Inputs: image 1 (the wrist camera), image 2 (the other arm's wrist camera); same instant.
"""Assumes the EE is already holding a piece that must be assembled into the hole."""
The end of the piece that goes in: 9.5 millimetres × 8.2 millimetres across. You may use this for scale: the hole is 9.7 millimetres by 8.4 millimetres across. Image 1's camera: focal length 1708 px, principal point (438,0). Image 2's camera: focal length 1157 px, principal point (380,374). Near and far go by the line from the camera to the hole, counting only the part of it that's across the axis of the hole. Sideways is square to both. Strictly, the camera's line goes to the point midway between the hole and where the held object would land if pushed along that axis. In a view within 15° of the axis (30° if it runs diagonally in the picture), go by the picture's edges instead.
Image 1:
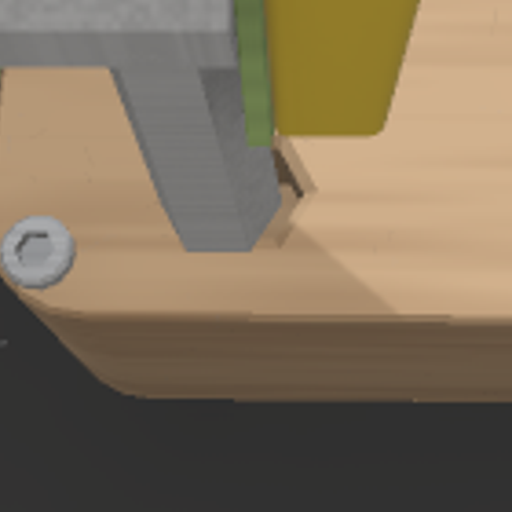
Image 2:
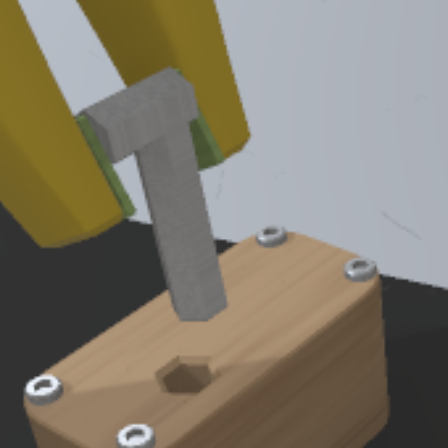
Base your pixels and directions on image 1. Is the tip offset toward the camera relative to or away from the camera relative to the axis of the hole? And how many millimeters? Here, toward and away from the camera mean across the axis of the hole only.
toward, 6.0 mm

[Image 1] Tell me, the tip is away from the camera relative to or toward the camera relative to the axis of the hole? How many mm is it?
toward, 6.0 mm

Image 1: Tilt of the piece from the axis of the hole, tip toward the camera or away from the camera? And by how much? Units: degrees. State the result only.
toward, 4°

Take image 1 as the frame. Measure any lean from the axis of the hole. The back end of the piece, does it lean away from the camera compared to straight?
Yes

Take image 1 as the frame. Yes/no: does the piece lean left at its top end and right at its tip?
no

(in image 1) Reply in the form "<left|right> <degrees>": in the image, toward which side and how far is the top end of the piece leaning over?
right 3
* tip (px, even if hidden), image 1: (222,205)
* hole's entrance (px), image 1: (248,189)
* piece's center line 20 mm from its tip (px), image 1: (189,95)
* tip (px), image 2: (201,309)
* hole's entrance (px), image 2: (187,374)
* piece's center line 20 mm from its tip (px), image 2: (175,199)
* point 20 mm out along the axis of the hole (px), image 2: (168,279)
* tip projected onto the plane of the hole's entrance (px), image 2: (215,386)
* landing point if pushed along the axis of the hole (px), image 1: (247,262)
